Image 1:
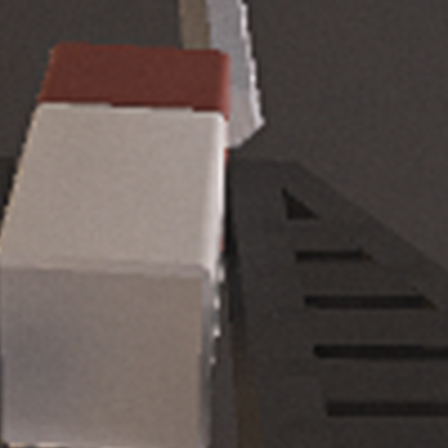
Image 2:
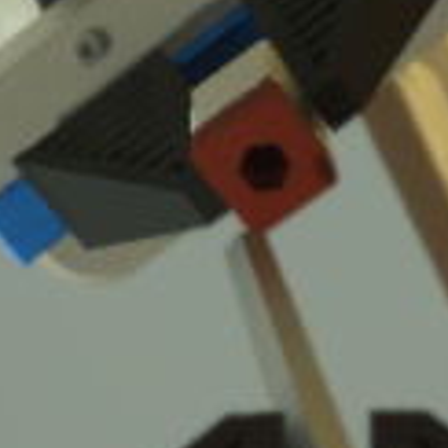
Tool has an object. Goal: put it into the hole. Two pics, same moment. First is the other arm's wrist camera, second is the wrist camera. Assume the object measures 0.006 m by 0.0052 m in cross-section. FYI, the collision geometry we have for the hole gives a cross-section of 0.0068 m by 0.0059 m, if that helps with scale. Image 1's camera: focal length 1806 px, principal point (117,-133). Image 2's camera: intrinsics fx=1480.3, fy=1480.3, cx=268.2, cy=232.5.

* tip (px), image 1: (225,118)
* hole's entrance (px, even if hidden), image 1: (140,130)
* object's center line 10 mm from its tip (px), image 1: (218,58)
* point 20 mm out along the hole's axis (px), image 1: (161,8)
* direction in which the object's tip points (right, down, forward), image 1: [0.01, 0.37, -0.93]
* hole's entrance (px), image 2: (265,168)
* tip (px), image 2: (249,253)
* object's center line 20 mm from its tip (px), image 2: (271,316)
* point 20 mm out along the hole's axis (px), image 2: (272,229)
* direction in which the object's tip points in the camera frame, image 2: [-0.13, -0.31, 0.94]
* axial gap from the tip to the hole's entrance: 9.8 mm
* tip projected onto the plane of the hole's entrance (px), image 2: (246,221)
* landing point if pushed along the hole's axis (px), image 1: (219,185)
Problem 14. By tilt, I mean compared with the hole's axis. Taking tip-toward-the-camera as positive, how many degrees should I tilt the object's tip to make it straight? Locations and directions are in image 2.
3 degrees
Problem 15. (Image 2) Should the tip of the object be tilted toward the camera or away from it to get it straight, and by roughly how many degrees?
Toward the camera, 3°
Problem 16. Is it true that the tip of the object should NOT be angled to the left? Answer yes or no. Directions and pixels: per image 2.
yes
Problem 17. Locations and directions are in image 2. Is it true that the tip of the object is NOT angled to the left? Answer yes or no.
no
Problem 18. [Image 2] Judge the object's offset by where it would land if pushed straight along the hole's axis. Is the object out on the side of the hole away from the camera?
Yes
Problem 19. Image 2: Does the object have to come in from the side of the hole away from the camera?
Yes
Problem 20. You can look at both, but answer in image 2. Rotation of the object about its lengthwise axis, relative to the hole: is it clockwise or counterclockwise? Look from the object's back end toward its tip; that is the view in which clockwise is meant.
clockwise
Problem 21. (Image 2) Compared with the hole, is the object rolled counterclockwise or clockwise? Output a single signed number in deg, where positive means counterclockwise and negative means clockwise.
-15
